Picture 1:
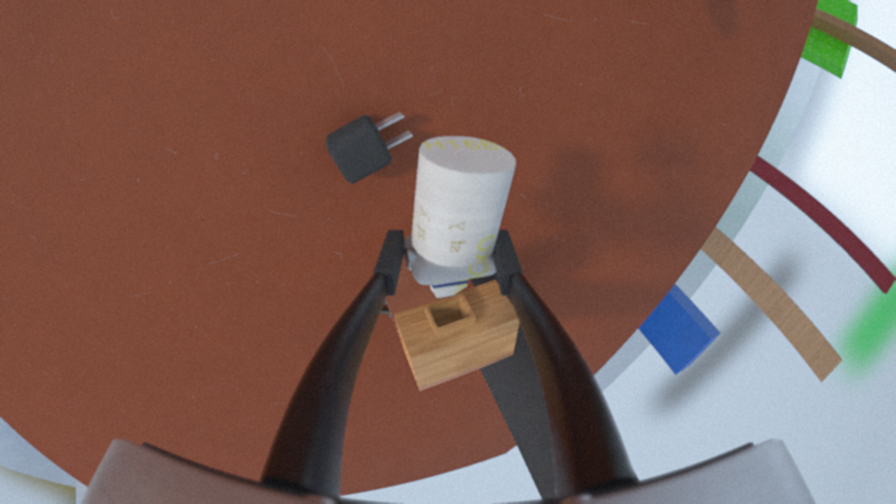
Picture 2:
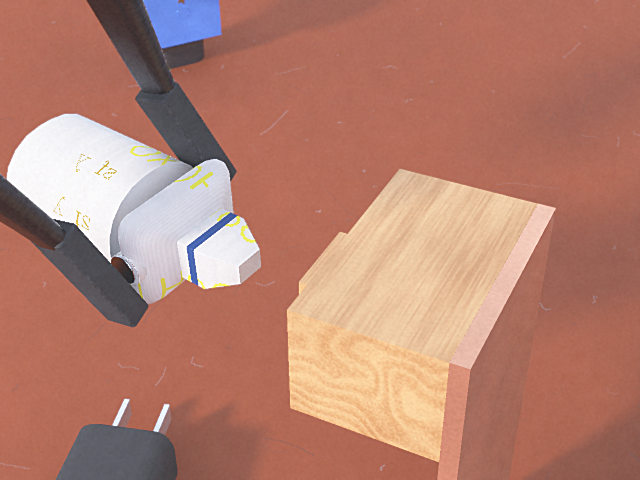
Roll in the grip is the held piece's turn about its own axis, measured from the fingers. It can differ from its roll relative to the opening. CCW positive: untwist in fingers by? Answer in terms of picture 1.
-19°

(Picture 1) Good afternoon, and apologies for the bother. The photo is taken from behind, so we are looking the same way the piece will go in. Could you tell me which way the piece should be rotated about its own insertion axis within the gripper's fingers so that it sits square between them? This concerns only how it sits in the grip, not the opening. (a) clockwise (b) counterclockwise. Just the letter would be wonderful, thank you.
a

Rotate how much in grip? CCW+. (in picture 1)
-19°

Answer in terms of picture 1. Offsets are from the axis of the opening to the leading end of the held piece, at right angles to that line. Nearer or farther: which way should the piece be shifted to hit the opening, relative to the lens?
Farther

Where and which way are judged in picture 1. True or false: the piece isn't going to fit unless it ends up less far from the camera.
False

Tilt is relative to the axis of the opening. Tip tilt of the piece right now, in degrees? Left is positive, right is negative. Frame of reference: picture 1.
+10°

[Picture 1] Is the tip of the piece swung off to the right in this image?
No.

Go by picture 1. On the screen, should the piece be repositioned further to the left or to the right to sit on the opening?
It should be repositioned further to the right.

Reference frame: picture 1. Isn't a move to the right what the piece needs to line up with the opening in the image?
Yes

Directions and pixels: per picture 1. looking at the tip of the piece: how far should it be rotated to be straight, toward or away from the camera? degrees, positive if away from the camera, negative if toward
+2°

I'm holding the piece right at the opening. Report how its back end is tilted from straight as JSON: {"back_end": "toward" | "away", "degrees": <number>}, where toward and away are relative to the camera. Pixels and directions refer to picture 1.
{"back_end": "away", "degrees": 2}

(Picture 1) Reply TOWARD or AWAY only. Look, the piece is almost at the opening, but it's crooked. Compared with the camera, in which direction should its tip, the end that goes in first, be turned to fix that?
AWAY

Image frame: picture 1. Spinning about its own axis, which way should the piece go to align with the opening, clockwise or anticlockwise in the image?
It should go anticlockwise.

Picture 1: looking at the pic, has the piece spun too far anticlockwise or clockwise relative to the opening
clockwise

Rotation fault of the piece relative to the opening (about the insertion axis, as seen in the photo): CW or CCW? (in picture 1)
CW
